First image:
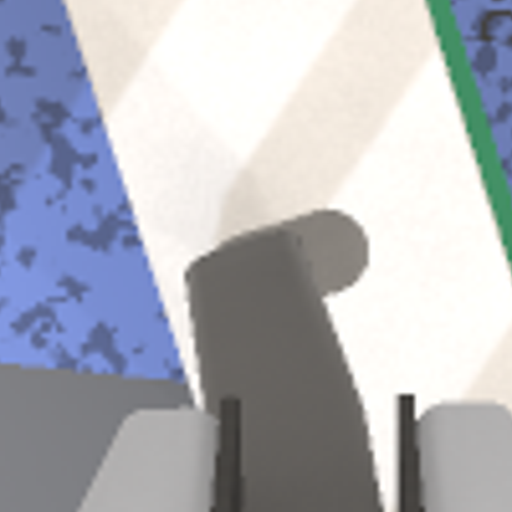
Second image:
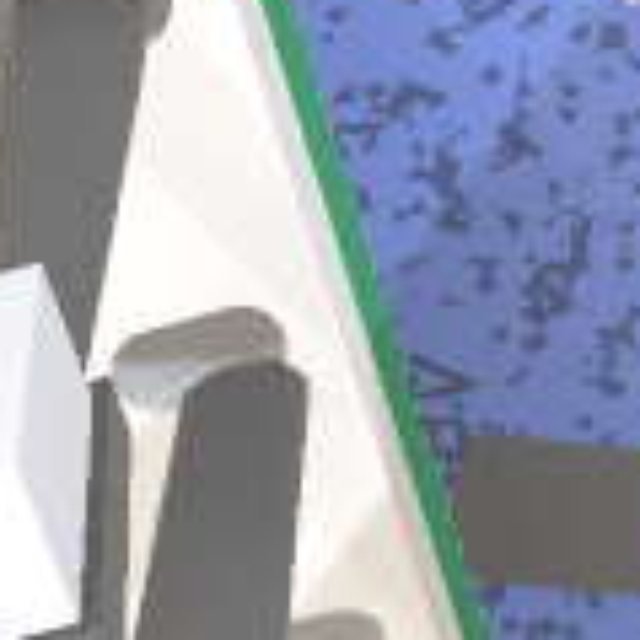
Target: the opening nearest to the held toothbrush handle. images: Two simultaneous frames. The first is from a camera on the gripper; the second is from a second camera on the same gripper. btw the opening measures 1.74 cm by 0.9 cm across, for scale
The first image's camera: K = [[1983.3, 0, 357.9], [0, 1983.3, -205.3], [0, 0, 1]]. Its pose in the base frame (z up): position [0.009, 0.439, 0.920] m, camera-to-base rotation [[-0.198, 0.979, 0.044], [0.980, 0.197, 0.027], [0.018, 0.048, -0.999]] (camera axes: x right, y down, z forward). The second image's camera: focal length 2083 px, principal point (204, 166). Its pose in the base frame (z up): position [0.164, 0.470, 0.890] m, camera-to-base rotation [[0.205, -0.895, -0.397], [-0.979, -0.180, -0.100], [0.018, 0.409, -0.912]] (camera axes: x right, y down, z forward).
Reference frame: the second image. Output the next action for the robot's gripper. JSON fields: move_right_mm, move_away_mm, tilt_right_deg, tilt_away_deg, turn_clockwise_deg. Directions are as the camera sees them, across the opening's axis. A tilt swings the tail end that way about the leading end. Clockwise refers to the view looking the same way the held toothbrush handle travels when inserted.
{"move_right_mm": -4.7, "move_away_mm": -1.6, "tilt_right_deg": 6, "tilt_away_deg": 0, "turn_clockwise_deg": -1}
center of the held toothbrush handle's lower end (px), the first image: (242, 253)
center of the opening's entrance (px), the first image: (287, 263)
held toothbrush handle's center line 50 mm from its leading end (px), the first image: (286, 426)
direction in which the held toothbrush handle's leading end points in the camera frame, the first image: [-0.13, -0.05, 0.99]
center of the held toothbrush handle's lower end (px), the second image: (248, 374)
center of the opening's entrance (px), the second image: (198, 359)
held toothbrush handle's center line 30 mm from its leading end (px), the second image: (221, 555)
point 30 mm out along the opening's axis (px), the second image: (204, 538)
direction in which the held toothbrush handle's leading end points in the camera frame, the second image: [0.09, -0.41, 0.91]
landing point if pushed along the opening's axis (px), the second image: (248, 371)
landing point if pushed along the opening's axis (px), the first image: (242, 251)
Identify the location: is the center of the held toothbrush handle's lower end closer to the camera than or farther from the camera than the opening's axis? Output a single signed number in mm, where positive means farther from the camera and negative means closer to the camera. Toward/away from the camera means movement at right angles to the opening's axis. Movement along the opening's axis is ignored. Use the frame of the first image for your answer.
-0.8
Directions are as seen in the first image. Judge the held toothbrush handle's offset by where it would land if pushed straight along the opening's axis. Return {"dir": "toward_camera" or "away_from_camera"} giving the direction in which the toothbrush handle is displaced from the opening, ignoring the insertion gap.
{"dir": "toward_camera"}
